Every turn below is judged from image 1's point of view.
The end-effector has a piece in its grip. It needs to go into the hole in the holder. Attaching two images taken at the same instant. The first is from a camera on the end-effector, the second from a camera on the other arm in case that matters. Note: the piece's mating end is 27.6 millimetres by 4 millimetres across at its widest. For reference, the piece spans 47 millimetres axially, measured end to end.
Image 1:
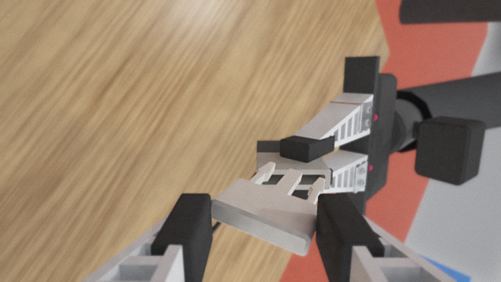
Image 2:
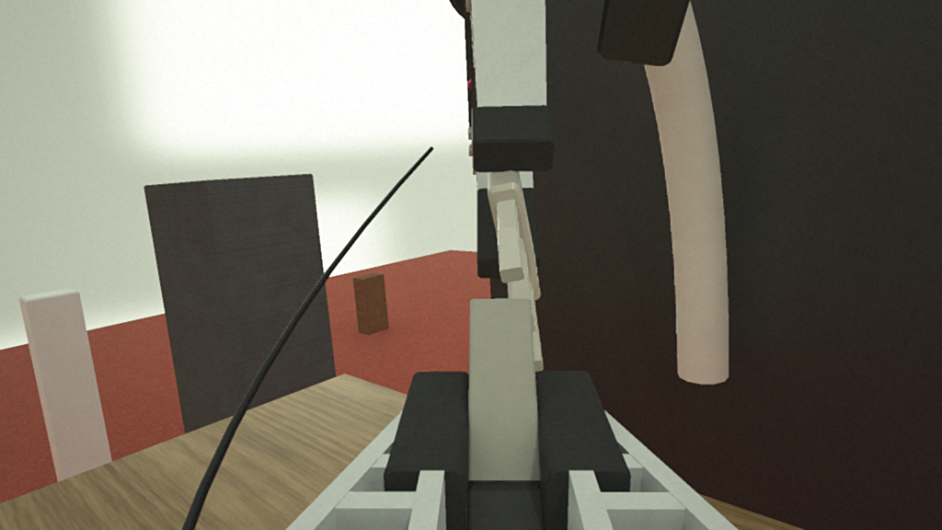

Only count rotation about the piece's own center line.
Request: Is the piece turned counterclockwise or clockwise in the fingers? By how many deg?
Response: Clockwise, 11°

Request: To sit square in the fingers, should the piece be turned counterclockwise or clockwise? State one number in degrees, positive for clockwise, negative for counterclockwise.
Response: -11
